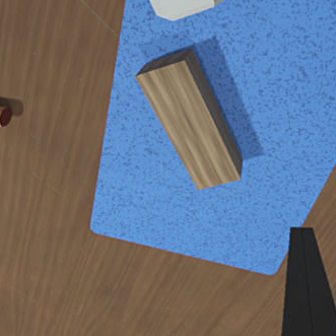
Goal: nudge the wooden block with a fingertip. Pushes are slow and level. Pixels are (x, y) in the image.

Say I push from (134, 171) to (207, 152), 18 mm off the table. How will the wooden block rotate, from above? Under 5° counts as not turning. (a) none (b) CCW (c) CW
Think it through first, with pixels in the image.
In the image, it goes mostly right.
The center of mass is at (194, 123).
The push's line passes below the center of mass.
Pushing right, below the center of mass, turns it counterclockwise.
Answer: b
